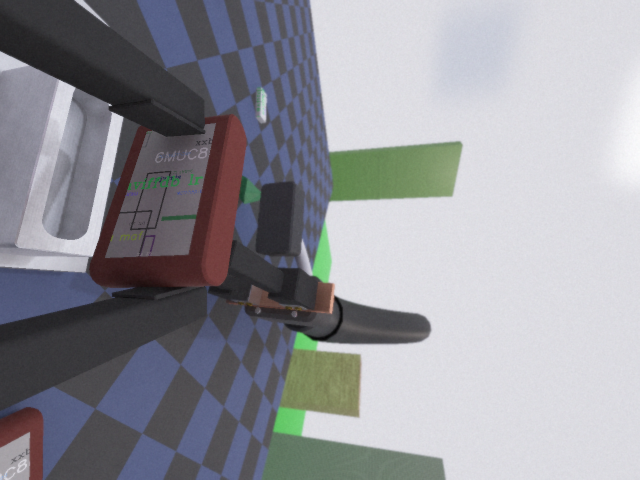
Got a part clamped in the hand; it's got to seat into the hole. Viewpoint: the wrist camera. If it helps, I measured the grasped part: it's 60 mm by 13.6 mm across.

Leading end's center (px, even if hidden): [131, 200]
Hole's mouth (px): [81, 161]
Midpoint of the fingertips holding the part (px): [188, 208]
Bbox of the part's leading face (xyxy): [90, 128, 161, 284]
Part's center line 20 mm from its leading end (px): [184, 196]
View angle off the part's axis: 46.6°
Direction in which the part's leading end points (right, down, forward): [-0.99, 0.04, 0.15]
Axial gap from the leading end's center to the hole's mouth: 29 mm
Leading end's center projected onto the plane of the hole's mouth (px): [66, 203]
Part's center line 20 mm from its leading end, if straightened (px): [182, 197]
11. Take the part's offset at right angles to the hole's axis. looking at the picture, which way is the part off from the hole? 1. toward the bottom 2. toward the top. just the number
1
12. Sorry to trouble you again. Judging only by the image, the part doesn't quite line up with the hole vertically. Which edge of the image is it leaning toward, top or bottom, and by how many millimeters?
Bottom, 15 mm
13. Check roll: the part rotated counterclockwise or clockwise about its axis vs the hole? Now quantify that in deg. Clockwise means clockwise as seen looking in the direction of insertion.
10.2° clockwise
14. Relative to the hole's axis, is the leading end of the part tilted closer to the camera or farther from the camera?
Closer
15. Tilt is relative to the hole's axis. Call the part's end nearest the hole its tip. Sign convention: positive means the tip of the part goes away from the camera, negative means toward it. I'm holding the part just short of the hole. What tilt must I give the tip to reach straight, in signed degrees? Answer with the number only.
4.3
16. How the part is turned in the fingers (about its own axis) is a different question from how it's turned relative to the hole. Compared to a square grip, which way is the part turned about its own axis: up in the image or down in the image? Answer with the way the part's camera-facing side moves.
Up
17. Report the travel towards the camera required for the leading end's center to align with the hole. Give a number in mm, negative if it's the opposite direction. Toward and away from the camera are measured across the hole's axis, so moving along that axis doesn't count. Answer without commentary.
-10
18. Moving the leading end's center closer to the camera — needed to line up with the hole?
No
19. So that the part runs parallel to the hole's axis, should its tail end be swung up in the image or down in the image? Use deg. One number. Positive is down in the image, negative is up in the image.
+0.9
